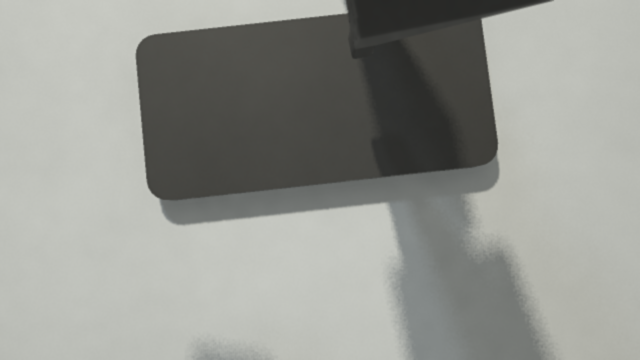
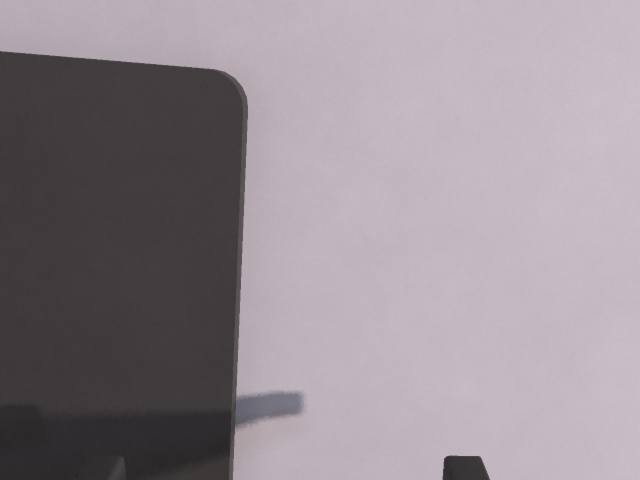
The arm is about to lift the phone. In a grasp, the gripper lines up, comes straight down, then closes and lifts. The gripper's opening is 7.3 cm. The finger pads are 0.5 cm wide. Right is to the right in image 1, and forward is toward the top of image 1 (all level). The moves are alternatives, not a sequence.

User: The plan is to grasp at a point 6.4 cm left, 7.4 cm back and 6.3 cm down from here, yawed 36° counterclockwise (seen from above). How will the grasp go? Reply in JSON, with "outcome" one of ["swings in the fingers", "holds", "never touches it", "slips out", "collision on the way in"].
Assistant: {"outcome": "collision on the way in"}

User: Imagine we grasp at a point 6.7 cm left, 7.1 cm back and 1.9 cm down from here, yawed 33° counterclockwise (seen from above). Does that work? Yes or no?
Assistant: No

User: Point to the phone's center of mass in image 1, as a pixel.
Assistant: (315, 101)
